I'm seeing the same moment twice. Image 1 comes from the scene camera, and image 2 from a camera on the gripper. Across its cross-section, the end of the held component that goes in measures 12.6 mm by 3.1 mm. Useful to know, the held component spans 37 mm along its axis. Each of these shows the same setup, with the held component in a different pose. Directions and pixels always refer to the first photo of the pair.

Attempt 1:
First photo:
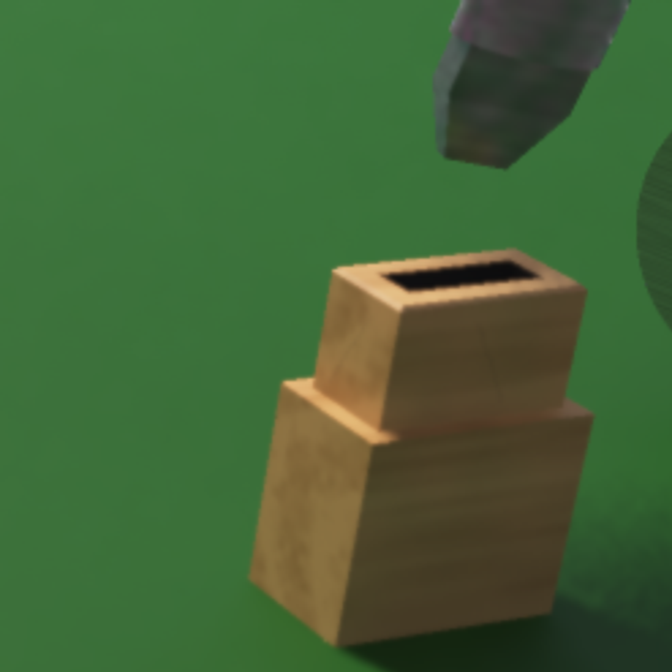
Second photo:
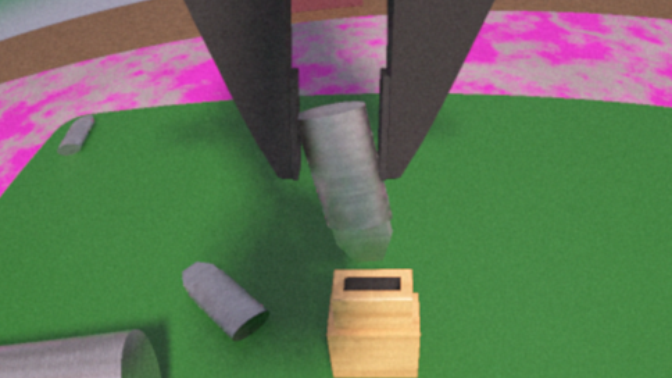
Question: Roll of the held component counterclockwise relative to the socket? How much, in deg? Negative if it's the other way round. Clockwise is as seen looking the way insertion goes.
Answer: -7

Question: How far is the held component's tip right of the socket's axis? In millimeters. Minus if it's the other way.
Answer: -1.0

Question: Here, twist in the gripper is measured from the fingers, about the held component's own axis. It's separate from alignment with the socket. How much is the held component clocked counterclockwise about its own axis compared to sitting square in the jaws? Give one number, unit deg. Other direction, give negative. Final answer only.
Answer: -12

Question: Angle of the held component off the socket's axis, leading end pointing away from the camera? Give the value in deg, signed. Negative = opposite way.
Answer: 0

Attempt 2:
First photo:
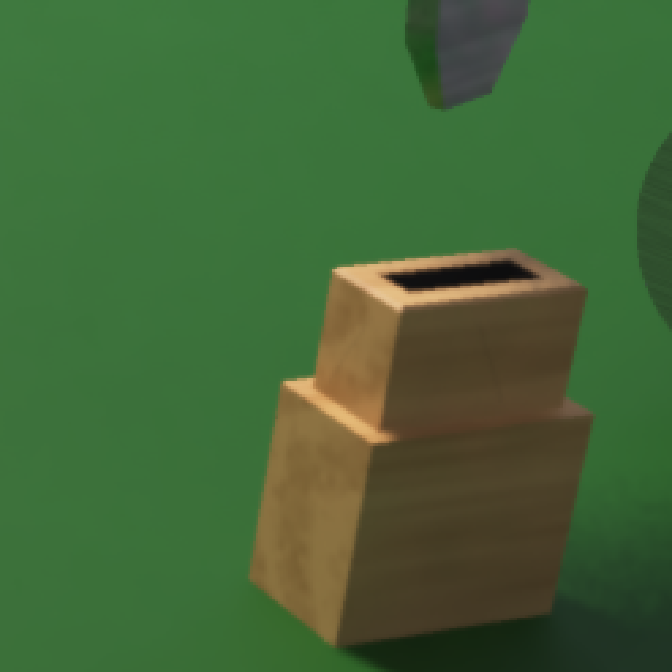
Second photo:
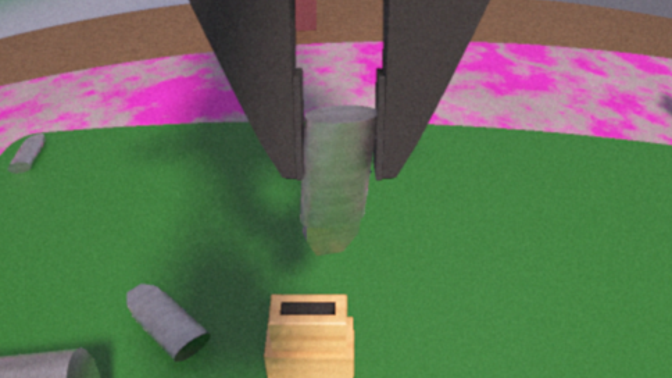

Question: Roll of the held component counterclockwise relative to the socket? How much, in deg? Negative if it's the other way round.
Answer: 18

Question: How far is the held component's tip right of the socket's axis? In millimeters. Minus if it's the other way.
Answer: -2.8

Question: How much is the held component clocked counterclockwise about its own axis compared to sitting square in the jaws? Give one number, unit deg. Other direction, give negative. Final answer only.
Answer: 18

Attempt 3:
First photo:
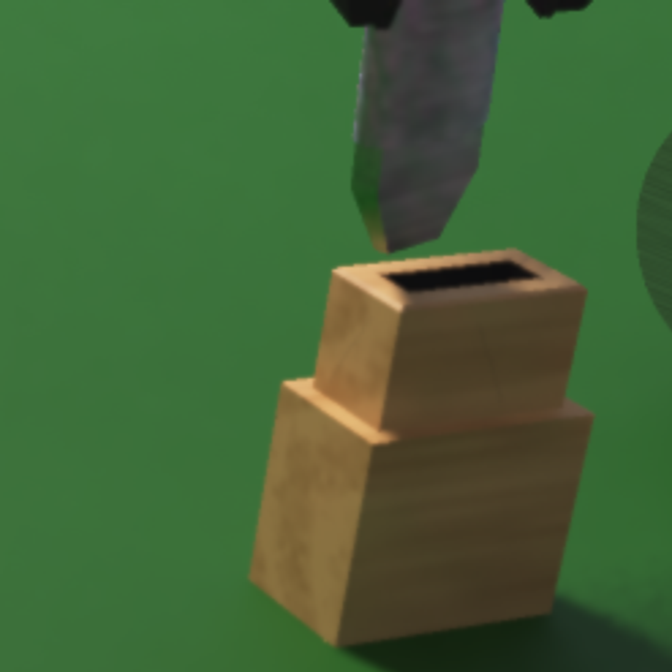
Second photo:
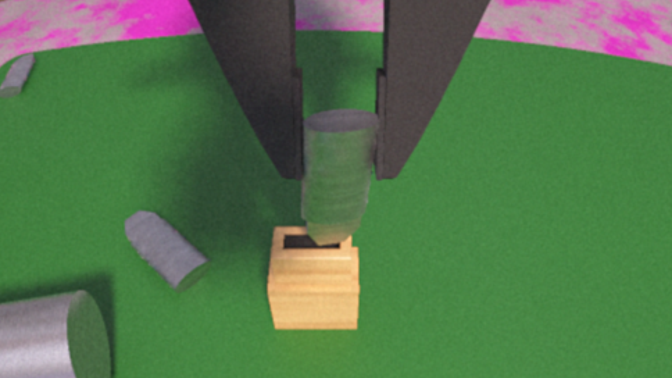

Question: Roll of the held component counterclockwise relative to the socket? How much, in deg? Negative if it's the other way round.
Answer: 13

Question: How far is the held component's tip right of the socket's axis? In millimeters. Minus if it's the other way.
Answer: -5.1

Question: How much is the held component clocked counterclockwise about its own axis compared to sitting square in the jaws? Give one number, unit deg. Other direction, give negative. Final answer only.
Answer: 13

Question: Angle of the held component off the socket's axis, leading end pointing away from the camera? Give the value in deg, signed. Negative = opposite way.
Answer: 2

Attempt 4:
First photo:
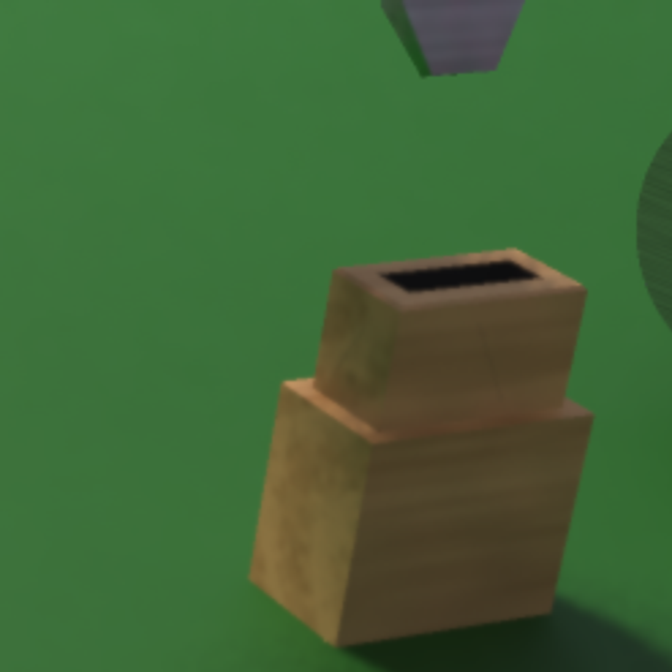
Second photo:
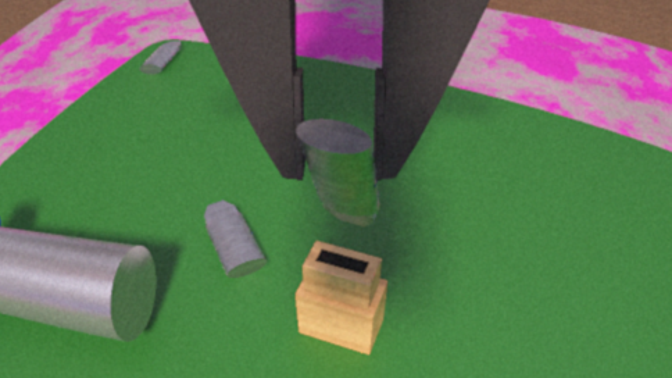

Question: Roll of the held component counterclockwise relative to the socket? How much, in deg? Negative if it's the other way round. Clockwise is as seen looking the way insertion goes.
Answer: -1

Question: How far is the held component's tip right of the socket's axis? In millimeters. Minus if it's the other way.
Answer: -3.4

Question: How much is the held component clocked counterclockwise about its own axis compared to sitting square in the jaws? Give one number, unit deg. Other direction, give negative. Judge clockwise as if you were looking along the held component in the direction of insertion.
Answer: -20

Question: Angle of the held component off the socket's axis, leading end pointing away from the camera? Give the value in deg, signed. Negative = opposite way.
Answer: -17
